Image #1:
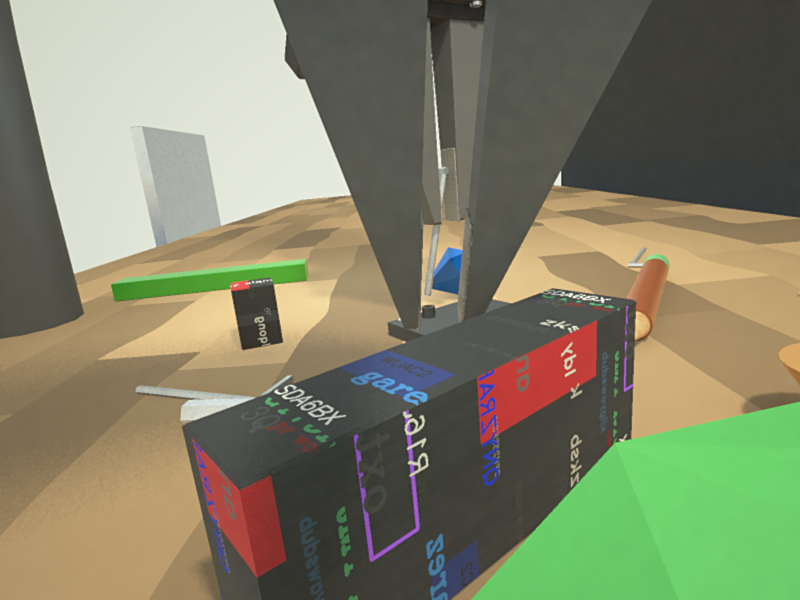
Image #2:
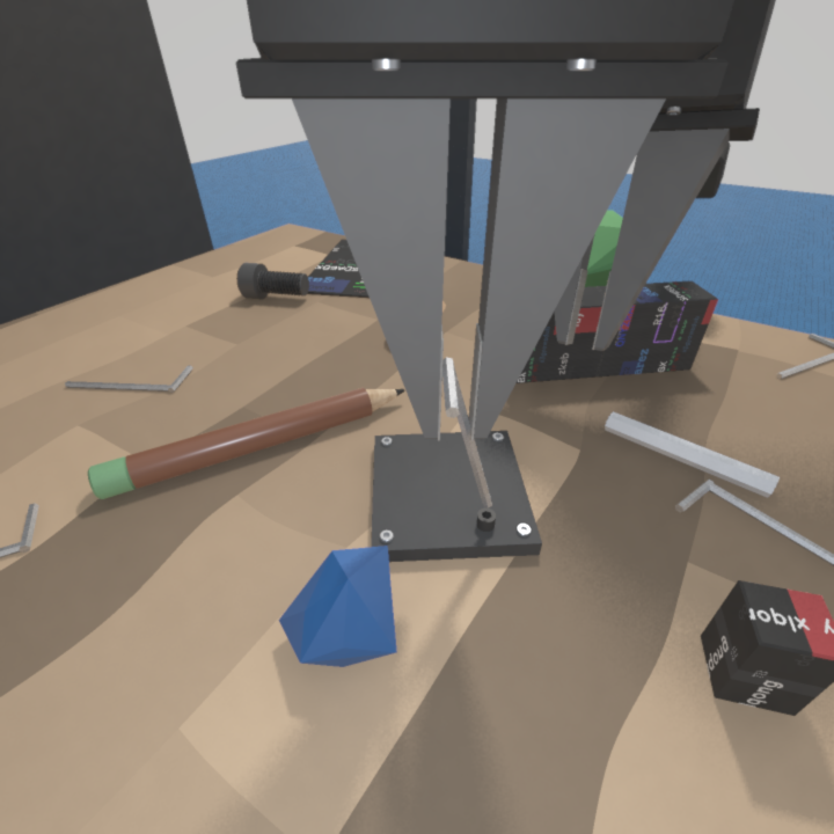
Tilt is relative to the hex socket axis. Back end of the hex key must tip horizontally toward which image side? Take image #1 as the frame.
Left

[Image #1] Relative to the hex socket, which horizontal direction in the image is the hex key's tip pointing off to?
Left

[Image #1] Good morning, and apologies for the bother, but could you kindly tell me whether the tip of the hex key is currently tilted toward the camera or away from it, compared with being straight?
Toward

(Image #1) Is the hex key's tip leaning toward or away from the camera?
It's leaning toward the camera.
